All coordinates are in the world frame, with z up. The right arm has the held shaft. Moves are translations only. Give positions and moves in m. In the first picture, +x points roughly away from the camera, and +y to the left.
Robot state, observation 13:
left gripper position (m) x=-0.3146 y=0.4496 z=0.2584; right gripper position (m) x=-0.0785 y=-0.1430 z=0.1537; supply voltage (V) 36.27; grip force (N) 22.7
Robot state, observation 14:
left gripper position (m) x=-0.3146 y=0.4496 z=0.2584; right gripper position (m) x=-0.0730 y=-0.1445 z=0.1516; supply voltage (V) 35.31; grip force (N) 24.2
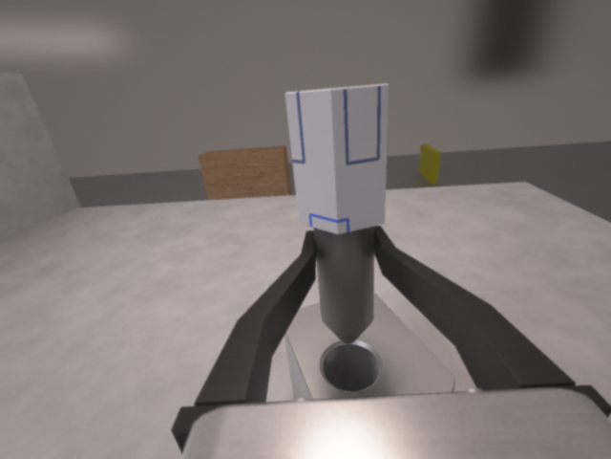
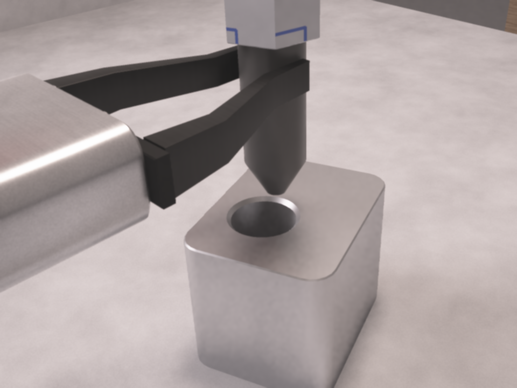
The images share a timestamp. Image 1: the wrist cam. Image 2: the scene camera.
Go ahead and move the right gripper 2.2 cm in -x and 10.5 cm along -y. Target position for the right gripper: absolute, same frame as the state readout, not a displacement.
x=-0.0950 y=-0.2495 z=0.1516

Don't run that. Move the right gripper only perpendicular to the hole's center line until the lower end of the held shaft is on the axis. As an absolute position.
x=-0.0826 y=-0.1447 z=0.1516
